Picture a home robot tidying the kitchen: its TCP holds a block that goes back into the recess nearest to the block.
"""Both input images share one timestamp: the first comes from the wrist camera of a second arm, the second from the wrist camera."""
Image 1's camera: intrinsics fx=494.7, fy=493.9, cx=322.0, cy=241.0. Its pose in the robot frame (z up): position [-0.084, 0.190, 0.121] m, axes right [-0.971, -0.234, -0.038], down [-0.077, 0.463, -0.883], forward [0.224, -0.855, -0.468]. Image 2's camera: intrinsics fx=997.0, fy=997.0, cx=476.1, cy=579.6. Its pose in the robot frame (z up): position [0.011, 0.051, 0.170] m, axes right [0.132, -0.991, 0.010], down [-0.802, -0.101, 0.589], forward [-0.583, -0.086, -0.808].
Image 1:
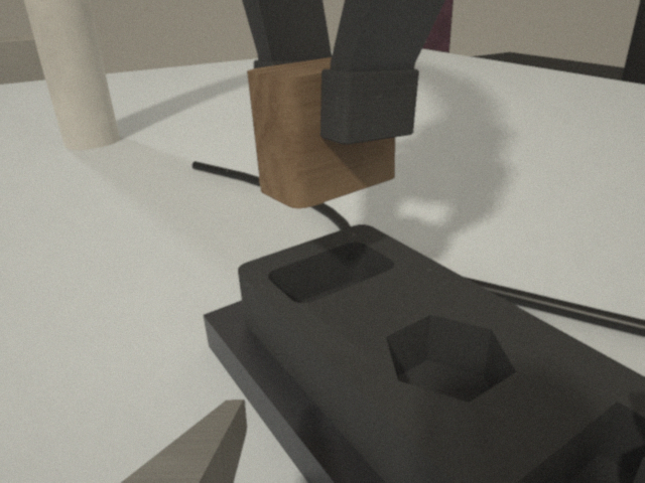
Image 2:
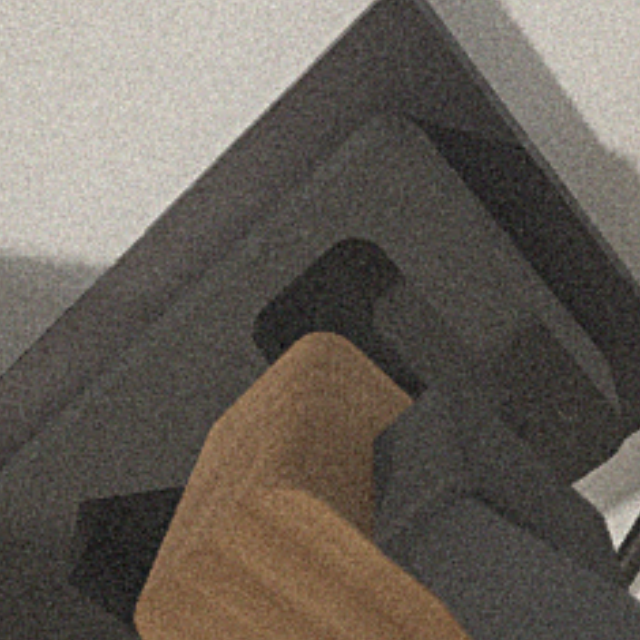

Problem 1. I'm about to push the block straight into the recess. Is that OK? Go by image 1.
Not yet. Roll the block 3.2° clockwise, as seen from its tail end. Then slide it straight in.

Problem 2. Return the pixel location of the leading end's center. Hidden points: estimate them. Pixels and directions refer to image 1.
[328, 183]

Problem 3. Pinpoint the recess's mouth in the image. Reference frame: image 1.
[331, 269]

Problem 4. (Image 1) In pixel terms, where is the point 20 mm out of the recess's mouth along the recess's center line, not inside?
[329, 214]

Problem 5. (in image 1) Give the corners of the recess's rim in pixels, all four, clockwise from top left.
[262, 273], [357, 239], [400, 265], [299, 307]

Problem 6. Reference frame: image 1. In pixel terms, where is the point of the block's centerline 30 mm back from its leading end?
[323, 79]

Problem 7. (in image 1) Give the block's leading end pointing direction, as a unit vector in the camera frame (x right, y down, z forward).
[0.05, 0.89, 0.45]

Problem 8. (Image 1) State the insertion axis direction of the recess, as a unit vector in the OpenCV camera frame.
[0.04, 0.88, 0.47]

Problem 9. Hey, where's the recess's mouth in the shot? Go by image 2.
[394, 380]

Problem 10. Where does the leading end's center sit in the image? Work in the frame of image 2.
[379, 489]

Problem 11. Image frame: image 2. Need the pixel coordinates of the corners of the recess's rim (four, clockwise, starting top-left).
[237, 330], [358, 221], [540, 427], [423, 512]

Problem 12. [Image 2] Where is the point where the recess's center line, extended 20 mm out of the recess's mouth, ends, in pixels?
[385, 447]

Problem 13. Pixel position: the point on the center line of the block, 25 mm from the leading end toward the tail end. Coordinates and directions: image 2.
[366, 616]

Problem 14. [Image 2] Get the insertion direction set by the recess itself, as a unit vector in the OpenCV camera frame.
[-0.01, -0.59, 0.81]

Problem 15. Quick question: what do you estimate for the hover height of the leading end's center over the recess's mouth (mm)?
30.5 mm

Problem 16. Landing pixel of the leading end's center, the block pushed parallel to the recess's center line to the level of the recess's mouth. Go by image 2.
[393, 380]

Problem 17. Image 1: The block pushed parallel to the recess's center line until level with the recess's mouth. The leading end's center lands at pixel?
[331, 269]

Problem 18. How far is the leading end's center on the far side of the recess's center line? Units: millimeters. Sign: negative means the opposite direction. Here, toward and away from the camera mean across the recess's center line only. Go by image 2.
0.0
